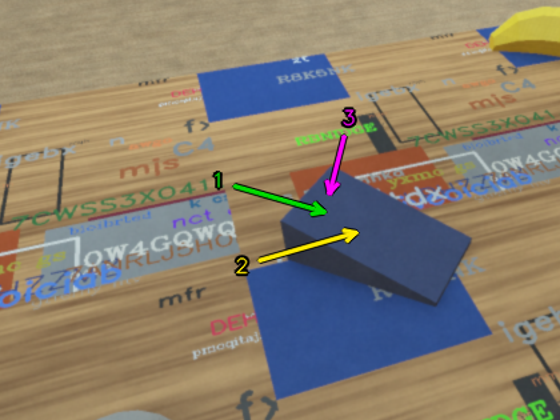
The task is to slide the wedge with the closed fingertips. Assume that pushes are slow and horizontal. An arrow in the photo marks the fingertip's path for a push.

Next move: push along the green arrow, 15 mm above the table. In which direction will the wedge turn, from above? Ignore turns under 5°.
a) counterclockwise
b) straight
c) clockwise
b

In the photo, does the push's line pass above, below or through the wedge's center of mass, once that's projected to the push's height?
Through it

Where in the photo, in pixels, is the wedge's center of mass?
(361, 232)

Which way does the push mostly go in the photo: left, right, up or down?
right

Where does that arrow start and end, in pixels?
From (235, 186) to (323, 211)
